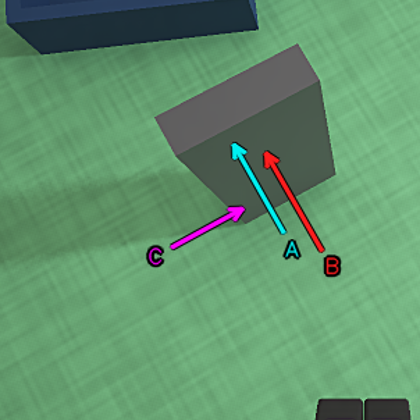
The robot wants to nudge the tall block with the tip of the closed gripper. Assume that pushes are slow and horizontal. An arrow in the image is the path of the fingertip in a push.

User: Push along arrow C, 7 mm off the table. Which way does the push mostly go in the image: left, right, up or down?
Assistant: right

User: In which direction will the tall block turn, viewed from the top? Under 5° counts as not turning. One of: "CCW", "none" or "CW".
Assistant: none
